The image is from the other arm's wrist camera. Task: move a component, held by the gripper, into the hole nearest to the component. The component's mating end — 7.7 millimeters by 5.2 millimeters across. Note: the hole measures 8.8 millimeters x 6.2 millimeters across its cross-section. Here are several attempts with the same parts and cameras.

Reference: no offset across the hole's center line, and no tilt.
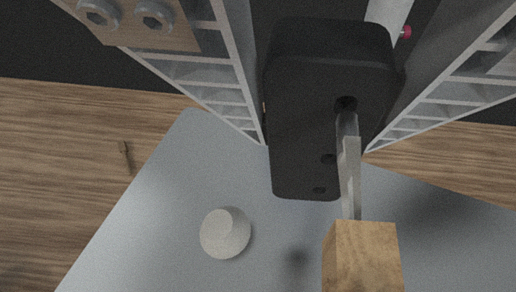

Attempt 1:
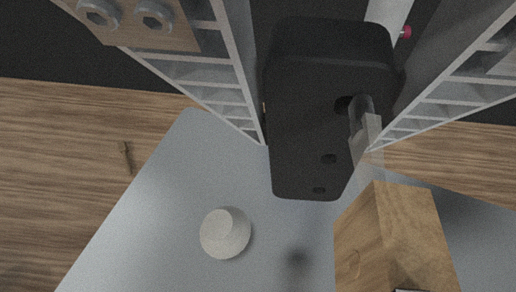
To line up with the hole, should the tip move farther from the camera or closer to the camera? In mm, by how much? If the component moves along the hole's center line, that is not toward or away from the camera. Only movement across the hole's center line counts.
Farther, 1.9 mm
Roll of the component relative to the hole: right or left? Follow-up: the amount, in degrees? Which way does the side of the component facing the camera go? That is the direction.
Right, 10 deg
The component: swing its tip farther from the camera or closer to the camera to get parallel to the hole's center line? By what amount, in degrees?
Closer, 7 deg
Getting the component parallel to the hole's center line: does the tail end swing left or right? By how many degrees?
Left, 2 deg
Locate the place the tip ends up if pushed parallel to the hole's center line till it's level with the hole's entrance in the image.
(359, 100)
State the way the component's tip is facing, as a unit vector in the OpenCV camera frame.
[0.04, -0.74, 0.67]
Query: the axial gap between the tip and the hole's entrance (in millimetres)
1.0 mm

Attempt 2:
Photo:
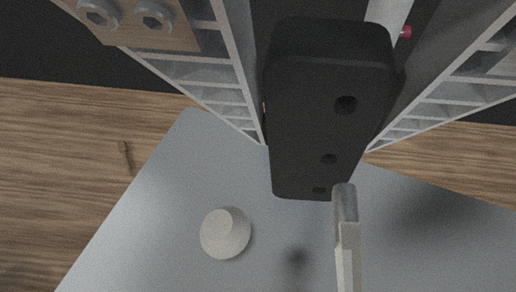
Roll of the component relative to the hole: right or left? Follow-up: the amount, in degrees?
Left, 2 deg
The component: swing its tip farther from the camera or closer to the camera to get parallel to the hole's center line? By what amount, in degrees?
Closer, 2 deg
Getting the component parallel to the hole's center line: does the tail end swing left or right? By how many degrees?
0 deg
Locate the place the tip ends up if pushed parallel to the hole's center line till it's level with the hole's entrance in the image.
(340, 105)
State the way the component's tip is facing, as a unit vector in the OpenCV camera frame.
[0.04, -0.80, 0.60]
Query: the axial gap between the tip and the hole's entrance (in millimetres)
23.7 mm
